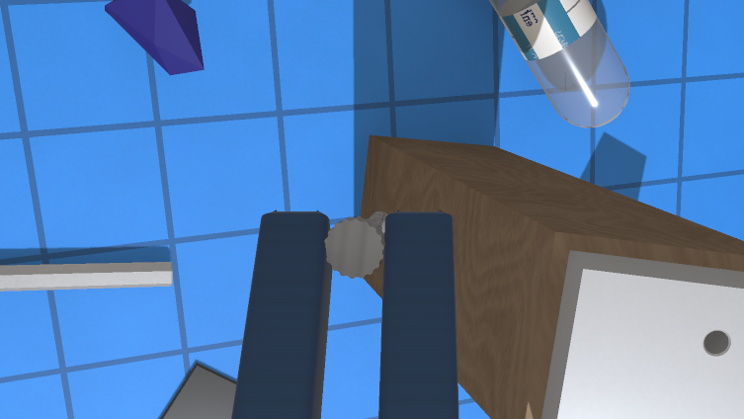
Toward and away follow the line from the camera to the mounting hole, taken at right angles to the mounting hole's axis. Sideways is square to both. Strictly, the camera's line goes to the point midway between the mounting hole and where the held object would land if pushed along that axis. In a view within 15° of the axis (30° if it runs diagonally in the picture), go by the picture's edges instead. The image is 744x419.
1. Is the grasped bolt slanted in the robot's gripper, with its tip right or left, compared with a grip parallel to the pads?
Right
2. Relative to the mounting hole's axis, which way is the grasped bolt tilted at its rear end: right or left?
Left
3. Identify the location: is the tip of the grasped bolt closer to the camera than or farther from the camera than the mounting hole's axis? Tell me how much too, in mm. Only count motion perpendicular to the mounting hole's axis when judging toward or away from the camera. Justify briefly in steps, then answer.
Tip at [380, 221], mounting hole at [717, 342]
Gap along the axis ≈ 18.5 mm
Pushed straight in, it lands at [385, 198]
Its miss has a component of 288.2 px closer to the camera
Scale that way ≈ 5.94 px/mm
Offset = 288.2 / 5.94 = 48.5 mm
Answer: Closer, 48.5 mm
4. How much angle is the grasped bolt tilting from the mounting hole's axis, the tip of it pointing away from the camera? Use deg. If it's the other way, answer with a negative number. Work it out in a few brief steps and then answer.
Tip at [380, 221]
10 mm back along its center line: [367, 234]
If it were straight, that would be at [377, 237]
The difference has a component of 6.8 px closer to the camera
At about 7.75 px/mm, that's 6.8 / 7.75 = 0.9 mm
Its rear end leans asin(0.9 / 10) = 5° that way, so its tip points farther from the camera
Answer: 5
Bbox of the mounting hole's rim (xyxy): [704, 331, 729, 354]
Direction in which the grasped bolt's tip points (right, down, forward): [0.12, -0.18, 0.98]
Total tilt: 7°
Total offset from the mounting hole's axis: 59.5 mm
